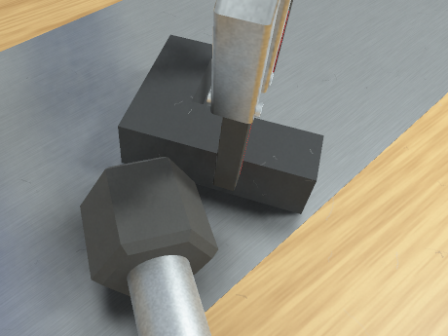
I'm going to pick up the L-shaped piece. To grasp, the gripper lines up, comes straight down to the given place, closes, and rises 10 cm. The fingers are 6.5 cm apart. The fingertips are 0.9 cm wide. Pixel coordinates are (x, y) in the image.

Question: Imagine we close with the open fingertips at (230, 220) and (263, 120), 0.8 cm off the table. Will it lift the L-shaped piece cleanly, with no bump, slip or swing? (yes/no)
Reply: yes
